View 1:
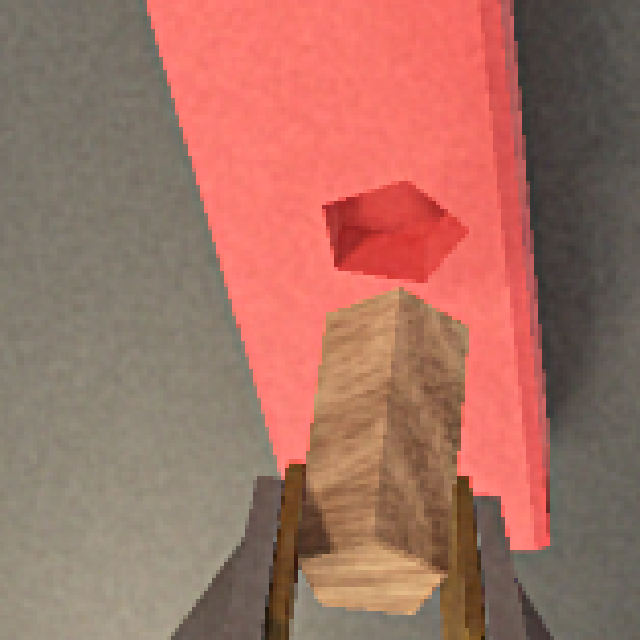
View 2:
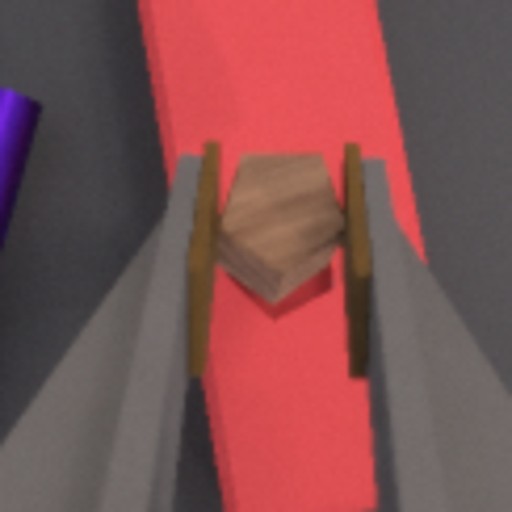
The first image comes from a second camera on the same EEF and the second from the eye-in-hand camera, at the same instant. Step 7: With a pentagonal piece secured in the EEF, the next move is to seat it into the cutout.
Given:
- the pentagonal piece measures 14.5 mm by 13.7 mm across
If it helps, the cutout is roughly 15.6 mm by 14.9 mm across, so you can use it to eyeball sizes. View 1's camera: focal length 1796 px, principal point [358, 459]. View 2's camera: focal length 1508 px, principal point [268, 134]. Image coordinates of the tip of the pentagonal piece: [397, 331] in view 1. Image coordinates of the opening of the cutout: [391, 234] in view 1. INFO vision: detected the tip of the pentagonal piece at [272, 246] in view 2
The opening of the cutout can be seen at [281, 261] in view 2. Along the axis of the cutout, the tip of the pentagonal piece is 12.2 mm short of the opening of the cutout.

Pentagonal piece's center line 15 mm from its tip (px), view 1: [383, 455]
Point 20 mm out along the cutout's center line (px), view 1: [382, 383]
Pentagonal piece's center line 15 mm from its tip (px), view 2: [277, 227]
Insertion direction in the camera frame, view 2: [0.01, 0.15, 0.99]
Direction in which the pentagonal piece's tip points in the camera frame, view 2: [-0.03, 0.22, 0.98]
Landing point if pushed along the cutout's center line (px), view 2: [273, 252]
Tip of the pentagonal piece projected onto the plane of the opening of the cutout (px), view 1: [402, 242]
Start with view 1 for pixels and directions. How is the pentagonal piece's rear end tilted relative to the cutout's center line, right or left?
Left
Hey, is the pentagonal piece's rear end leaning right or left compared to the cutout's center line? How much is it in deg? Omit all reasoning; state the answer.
2° left
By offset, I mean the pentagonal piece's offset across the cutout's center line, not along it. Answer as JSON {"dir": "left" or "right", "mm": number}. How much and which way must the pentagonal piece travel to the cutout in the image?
{"dir": "left", "mm": 1.1}
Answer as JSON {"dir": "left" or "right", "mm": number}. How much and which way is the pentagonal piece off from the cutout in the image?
{"dir": "right", "mm": 1.1}
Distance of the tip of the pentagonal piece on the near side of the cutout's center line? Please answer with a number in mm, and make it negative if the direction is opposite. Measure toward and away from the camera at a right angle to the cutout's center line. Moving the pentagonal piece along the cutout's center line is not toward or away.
-1.1
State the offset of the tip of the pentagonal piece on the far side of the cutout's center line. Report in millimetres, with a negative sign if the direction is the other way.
1.1
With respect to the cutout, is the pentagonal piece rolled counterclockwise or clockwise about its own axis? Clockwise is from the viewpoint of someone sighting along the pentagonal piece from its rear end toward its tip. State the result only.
Counterclockwise
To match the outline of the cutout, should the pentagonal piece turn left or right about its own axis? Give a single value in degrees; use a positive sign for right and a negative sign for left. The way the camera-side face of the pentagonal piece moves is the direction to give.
8
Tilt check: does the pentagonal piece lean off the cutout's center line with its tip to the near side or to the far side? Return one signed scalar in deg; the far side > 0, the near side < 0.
-4
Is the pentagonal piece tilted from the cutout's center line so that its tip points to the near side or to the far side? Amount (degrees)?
4° to the near side
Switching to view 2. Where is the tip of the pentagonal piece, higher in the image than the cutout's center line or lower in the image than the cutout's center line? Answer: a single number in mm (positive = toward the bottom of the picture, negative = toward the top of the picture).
-1.1
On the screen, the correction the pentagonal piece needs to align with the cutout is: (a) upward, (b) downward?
(b) downward
